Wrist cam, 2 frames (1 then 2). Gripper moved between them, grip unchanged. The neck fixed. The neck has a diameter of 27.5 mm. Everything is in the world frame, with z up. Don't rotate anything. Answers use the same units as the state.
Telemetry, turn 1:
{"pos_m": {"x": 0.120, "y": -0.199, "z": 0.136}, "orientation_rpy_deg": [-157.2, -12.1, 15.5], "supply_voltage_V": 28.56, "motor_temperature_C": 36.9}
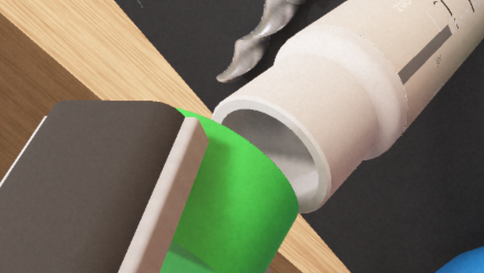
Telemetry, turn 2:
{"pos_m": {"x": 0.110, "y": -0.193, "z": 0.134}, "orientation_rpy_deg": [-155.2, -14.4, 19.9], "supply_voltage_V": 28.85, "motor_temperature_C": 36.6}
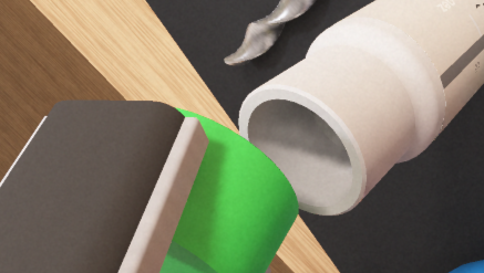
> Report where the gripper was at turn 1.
{"x": 0.120, "y": -0.199, "z": 0.136}

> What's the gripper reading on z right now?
0.134

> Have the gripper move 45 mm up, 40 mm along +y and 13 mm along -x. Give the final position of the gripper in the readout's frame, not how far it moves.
{"x": 0.097, "y": -0.153, "z": 0.179}

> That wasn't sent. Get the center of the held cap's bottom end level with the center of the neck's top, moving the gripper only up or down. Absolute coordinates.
{"x": 0.110, "y": -0.193, "z": 0.122}
